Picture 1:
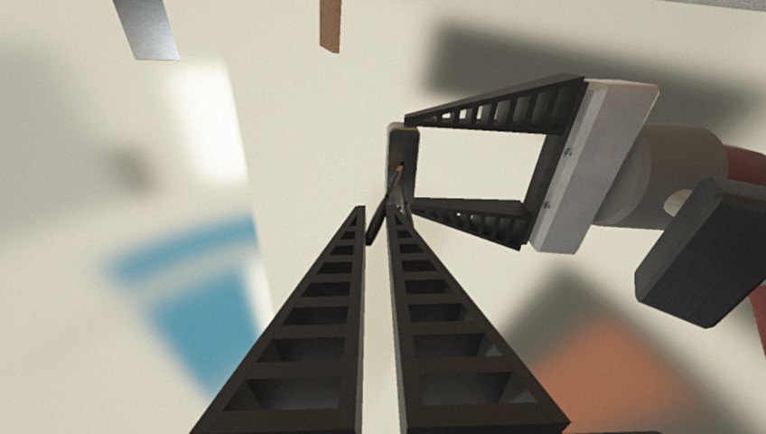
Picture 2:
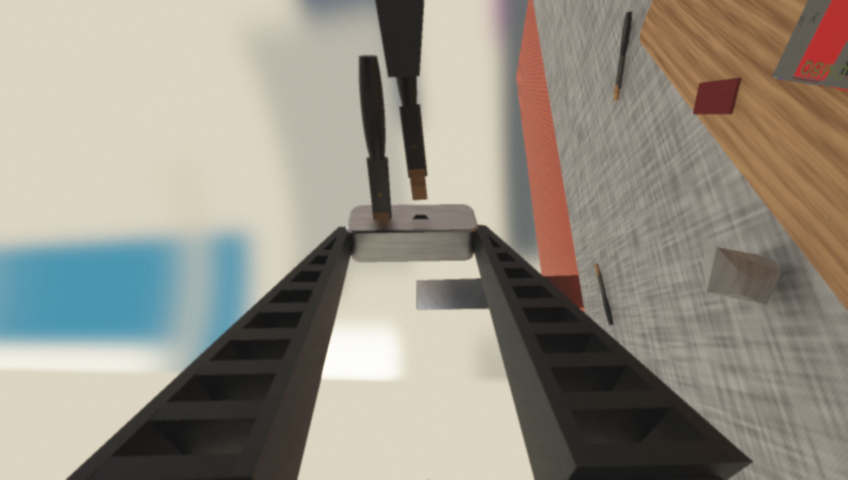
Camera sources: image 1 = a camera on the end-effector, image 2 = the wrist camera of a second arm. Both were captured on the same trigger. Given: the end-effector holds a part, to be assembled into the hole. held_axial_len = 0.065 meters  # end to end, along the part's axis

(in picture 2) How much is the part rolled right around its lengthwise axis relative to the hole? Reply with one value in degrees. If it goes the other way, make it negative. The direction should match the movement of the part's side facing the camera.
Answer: -7.3
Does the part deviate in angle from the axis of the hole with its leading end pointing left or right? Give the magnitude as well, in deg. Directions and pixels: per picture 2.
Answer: Right, 6.9°
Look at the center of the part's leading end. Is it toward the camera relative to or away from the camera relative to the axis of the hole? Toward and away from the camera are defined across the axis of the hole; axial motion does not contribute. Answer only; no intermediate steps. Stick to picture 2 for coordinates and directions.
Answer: Away
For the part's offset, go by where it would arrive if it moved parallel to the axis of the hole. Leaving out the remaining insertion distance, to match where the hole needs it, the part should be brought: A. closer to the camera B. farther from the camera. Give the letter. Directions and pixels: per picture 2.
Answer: A
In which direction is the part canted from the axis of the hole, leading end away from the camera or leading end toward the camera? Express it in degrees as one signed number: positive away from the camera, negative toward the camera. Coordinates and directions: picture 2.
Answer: -15.5
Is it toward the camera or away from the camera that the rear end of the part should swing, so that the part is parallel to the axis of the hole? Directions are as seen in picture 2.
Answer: Toward
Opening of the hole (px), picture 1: (402, 165)
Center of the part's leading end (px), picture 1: (399, 169)
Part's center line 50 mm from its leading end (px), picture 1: (377, 219)
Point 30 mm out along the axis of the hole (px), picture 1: (408, 186)
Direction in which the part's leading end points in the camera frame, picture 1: [0.26, -0.59, 0.77]
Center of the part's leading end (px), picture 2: (420, 199)
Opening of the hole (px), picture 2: (420, 217)
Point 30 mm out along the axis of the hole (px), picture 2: (421, 145)
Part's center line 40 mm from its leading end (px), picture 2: (407, 87)
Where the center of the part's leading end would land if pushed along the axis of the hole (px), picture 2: (420, 213)
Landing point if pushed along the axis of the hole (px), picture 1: (398, 165)
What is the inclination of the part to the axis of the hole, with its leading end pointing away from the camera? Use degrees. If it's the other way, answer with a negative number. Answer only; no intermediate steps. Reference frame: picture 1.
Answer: -2.0
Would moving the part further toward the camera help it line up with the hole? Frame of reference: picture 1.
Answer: No
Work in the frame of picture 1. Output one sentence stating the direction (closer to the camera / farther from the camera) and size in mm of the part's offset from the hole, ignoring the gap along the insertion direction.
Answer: The part is 1 mm closer to the camera.
